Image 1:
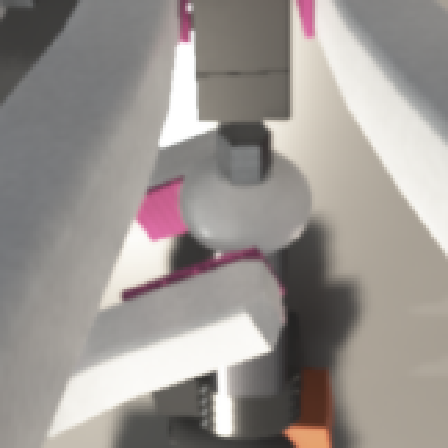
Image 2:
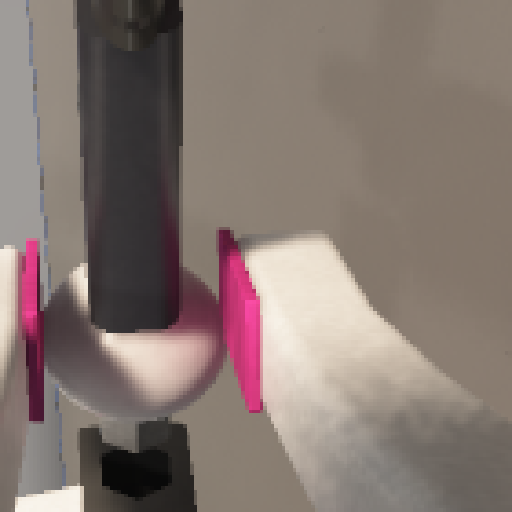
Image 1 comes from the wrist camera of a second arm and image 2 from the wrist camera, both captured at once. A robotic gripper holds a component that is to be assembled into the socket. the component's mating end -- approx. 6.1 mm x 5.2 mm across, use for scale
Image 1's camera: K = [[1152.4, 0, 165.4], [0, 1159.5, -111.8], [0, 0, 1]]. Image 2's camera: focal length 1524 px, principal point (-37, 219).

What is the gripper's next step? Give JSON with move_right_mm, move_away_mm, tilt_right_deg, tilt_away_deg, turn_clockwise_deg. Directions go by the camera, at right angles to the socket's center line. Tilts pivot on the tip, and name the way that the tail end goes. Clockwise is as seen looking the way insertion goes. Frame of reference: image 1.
{"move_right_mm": -0.1, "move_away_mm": 0.0, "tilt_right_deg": 0, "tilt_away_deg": 0, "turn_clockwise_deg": 0}
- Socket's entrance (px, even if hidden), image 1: (241, 93)
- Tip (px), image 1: (243, 130)
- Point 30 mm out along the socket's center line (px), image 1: (247, 292)
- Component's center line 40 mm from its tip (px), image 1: (247, 374)
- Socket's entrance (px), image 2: (136, 469)
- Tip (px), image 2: (134, 426)
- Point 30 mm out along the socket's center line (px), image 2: (129, 178)
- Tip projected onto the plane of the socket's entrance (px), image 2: (135, 468)
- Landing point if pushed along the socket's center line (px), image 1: (242, 94)
